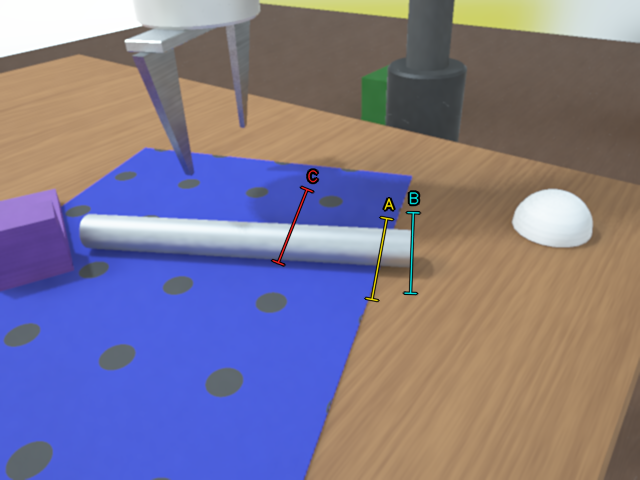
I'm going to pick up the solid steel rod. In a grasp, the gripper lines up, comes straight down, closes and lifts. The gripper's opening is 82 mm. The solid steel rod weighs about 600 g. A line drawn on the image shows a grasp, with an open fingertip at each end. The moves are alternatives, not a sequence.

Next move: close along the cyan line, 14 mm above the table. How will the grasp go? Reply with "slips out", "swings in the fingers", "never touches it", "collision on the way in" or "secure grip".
slips out

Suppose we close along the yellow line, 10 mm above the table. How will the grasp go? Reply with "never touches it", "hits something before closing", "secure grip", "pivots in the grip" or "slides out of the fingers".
pivots in the grip
